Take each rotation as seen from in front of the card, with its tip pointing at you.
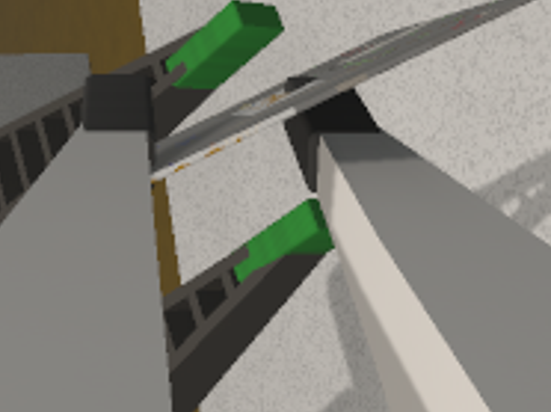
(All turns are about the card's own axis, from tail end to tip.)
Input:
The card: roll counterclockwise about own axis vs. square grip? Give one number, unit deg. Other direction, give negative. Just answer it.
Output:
-26
